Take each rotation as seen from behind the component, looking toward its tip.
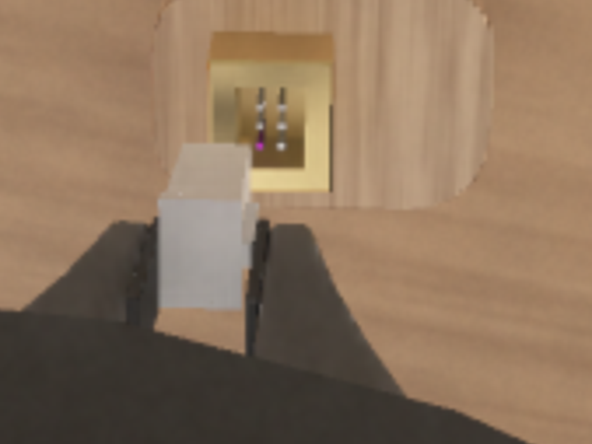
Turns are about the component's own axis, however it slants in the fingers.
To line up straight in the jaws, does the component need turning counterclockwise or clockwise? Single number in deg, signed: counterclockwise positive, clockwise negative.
0
